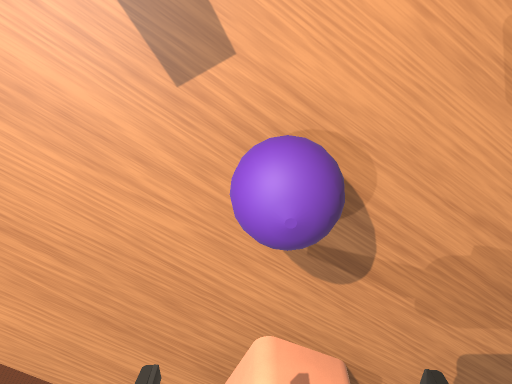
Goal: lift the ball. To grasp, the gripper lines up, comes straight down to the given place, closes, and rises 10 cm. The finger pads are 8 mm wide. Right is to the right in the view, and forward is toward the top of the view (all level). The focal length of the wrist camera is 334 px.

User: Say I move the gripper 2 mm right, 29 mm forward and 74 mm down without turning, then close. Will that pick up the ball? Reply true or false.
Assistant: true

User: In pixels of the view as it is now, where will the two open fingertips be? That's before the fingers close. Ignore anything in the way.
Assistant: (195, 205) and (377, 206)

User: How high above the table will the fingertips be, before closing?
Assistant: 38 mm

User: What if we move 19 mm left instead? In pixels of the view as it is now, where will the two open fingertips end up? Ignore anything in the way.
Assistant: (109, 369) and (368, 374)

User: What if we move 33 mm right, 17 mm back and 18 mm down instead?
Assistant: (250, 360) and (471, 364)

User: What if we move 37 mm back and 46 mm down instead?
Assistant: (192, 335) and (369, 338)

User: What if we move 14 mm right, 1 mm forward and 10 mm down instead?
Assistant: (201, 345) and (445, 349)

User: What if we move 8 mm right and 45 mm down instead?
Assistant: (202, 286) and (400, 288)
